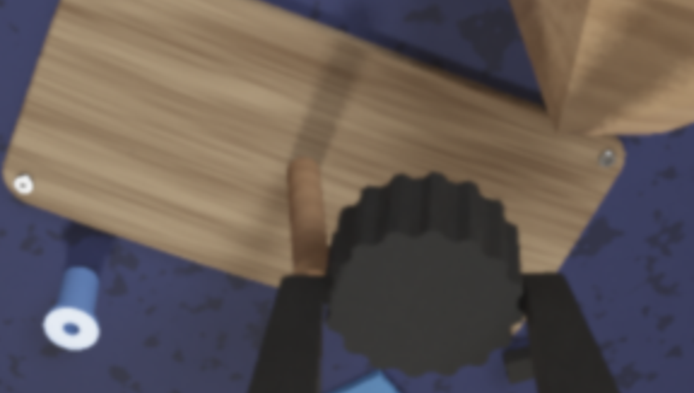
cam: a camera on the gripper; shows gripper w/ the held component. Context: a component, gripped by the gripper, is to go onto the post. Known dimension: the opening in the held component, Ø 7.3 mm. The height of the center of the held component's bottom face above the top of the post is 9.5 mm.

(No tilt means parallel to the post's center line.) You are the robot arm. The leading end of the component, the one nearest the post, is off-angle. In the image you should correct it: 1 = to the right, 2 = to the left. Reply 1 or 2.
2

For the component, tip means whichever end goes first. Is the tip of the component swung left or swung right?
It's swung right.

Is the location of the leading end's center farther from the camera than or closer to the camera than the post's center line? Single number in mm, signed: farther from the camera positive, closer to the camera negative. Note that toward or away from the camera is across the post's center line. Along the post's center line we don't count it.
-10.6

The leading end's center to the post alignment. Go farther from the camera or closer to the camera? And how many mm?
farther, 10.6 mm
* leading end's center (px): (425, 247)
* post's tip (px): (312, 278)
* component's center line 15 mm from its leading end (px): (422, 306)
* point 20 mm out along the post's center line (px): (320, 352)
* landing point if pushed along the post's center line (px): (417, 215)
